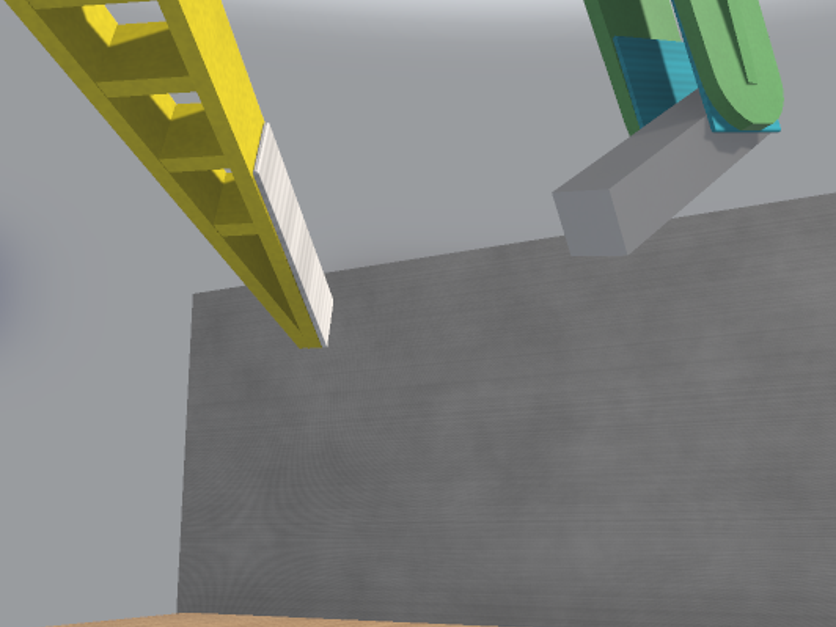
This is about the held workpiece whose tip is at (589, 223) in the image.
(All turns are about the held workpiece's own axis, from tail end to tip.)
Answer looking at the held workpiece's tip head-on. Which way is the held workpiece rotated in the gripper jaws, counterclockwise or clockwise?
Clockwise
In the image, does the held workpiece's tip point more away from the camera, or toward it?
Toward
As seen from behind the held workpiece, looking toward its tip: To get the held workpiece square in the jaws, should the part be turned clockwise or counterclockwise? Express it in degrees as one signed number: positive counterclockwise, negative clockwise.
-19.7
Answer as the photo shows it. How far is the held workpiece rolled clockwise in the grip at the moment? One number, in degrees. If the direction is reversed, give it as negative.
19.7
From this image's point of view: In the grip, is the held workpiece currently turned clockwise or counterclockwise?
Clockwise
